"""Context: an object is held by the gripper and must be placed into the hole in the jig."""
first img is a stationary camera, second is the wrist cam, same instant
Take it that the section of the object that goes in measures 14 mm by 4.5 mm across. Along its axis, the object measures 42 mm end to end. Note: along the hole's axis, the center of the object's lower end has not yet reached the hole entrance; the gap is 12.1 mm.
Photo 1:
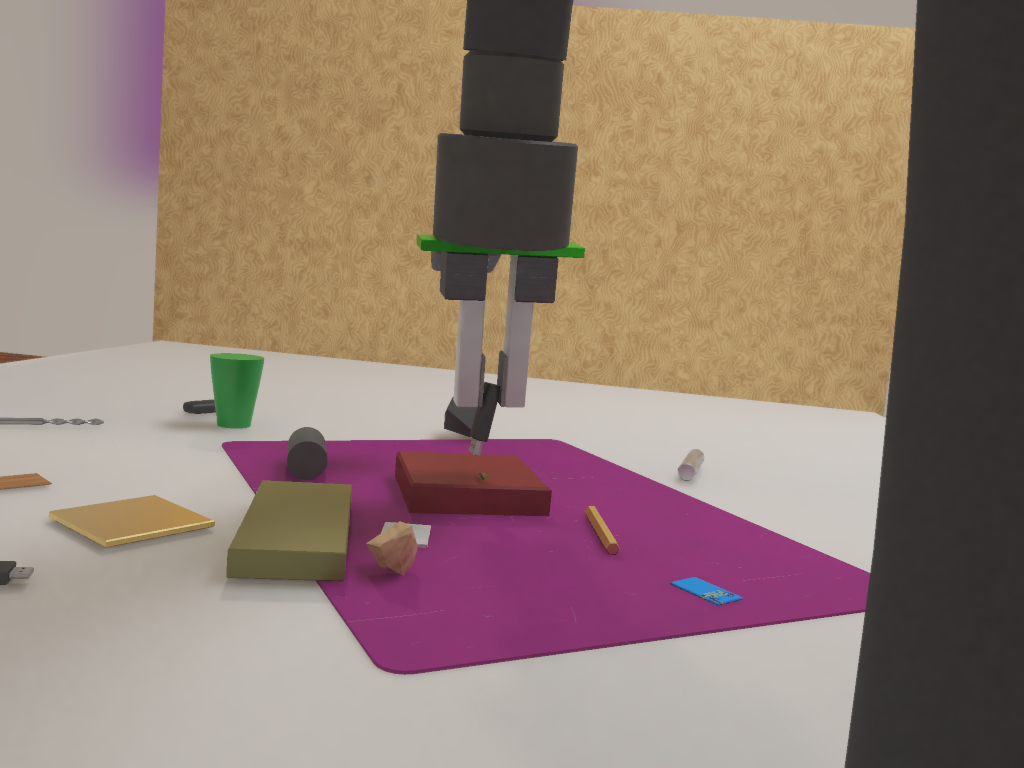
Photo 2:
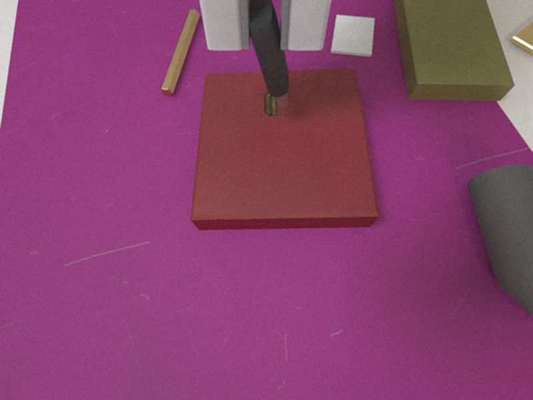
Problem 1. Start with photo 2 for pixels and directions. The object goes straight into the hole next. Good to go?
Not yet. Tilt the object's rear end 10° right and 3° to the far side, pivoting on its lower end. Shift the object 5.6 mm left and 5.5 mm to the far side. Then push it straight in.
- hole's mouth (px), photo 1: [483, 475]
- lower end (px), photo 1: [474, 453]
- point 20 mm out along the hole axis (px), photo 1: [486, 442]
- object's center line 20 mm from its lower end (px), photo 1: [483, 420]
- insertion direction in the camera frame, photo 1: [-0.09, 0.99, 0.13]
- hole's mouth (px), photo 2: [270, 103]
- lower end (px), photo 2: [282, 94]
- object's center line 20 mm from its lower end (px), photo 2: [273, 61]
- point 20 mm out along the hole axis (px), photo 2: [269, 72]
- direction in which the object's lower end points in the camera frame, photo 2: [0.22, 0.34, 0.91]
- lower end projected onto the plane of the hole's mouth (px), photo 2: [282, 112]
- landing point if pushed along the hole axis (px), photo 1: [472, 473]
